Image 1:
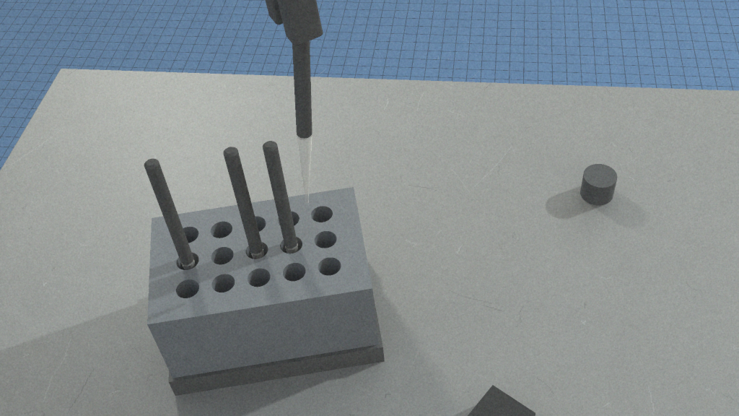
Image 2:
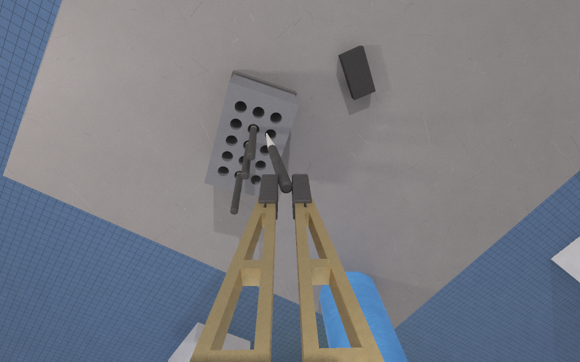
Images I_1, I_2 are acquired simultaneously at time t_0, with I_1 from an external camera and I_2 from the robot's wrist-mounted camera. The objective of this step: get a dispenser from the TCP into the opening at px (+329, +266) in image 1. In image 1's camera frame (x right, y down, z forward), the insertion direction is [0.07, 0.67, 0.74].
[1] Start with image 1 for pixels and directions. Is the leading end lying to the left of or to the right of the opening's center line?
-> left

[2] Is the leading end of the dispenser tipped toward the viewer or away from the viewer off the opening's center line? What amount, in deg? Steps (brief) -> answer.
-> If it were straight, the dispenser would be seen about 43° from end-on
It's seen about 40° from end-on
Its back end leans 43 - 40 = 3° toward the viewer, so its leading end points away from the viewer
Answer: away, 3°

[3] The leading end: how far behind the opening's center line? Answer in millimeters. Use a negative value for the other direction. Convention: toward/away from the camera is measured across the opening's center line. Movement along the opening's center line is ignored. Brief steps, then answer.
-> Image 1: leading end at [306, 202], opening at [329, 266]
Image 2: leading end at [266, 133], opening at [276, 118]
Let g be the gap along the axis, d the offset away from image 1's camera, and s the offset to the right in image 1
s ≈ -4.4 mm
In image 1 it looks 25.8 mm out along the axis: 0.62 g + 0.78 d + 0.01 s = 25.8
In image 2 it looks -8.1 mm across the axis (right is positive): -0.92 d + 0.4 s = -8.1
Solving: g = 33.0 mm, d = 6.9 mm
Answer: 6.9

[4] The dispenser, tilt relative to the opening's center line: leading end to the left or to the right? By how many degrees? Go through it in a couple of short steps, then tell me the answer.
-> Leading end at [306, 202]
50 mm back along its center line: [303, 108]
If it were straight, that would be at [288, 103]
The difference has a component of 13.6 px to the right
At about 2.94 px/mm, that's 13.6 / 2.94 = 4.6 mm
Its back end leans asin(4.6 / 50) = 5° that way, so its leading end points to the left
Answer: left, 5°

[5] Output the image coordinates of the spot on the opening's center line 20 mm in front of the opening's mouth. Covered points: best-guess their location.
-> [324, 235]

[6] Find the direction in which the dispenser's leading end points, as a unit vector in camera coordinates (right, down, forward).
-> [-0.03, 0.64, 0.77]

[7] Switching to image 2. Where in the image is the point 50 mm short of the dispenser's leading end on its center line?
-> [274, 155]

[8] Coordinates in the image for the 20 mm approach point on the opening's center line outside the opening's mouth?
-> [276, 125]

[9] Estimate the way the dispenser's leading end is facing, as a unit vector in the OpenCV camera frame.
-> [-0.16, -0.39, 0.91]

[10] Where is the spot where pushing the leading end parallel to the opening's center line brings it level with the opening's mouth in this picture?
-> [266, 121]

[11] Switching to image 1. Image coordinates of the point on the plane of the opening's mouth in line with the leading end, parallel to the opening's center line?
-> [316, 255]

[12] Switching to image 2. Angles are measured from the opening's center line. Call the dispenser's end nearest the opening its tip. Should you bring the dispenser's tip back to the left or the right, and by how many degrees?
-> The right, 5°

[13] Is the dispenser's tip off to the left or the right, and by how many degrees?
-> The left, 5°

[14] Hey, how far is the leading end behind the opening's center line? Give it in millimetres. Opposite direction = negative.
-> 1.8
